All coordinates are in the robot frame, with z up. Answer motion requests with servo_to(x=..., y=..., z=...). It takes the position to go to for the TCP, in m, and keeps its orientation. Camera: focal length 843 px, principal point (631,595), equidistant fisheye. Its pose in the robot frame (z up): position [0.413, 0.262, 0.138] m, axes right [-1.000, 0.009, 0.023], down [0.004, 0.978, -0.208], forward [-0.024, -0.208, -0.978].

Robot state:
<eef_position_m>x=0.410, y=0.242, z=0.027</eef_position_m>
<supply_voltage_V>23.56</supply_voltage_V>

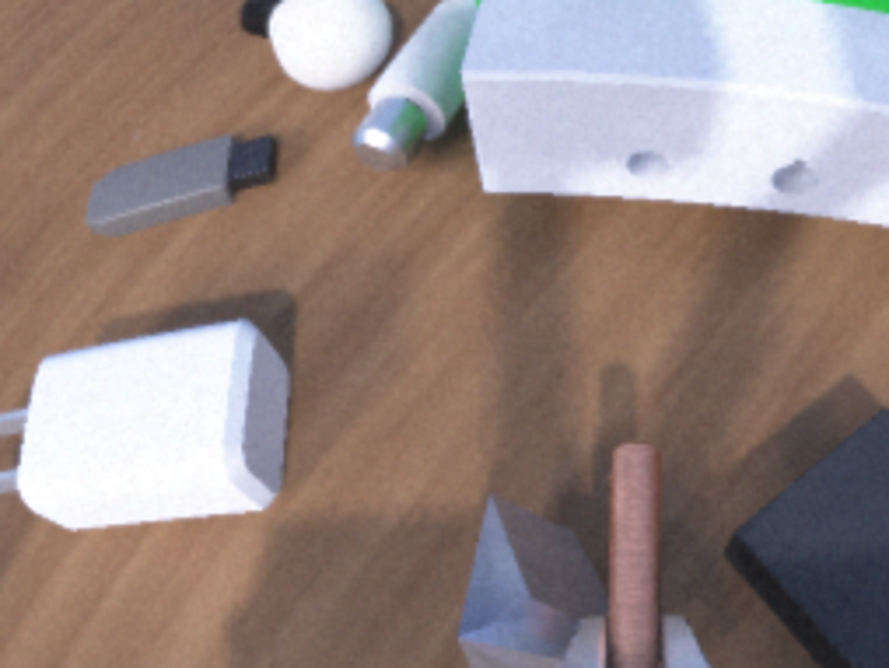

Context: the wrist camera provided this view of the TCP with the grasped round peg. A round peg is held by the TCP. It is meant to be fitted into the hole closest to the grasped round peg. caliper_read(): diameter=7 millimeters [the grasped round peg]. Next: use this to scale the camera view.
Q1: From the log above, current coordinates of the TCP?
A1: x=0.410, y=0.242, z=0.027
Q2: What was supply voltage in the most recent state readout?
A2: 23.56 V
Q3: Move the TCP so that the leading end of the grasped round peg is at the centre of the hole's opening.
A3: servo_to(x=0.407, y=0.186, z=0.024)
